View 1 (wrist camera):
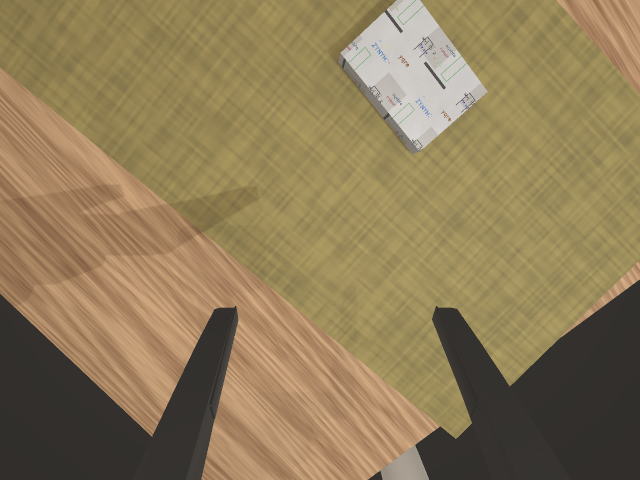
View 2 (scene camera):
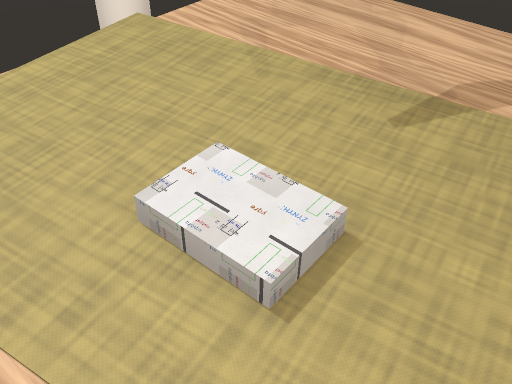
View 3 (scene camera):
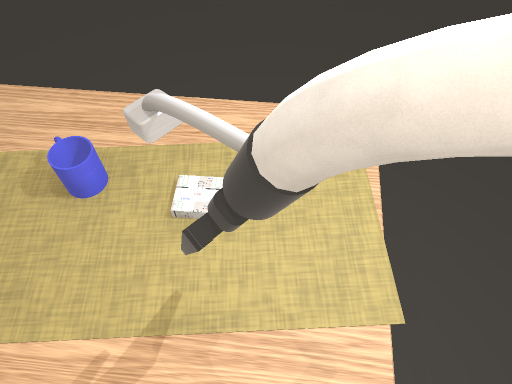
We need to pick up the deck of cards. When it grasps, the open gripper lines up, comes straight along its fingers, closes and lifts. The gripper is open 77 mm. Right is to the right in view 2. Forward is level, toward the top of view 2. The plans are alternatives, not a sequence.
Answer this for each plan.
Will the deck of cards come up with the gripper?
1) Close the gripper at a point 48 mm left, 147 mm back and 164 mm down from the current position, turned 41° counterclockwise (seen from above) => Yes
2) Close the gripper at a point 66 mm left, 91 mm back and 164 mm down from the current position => No
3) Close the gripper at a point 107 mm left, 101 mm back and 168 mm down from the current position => No
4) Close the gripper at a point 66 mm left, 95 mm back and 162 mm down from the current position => No
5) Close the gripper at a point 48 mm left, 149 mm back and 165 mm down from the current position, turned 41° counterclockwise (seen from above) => Yes
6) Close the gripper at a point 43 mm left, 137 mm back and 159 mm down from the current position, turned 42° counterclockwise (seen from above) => No
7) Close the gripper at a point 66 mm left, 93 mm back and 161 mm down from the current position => No
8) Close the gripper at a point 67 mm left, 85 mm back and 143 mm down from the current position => No
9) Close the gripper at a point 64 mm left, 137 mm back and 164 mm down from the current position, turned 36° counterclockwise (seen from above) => Yes
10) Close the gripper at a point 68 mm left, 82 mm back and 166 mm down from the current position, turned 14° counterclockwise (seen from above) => No
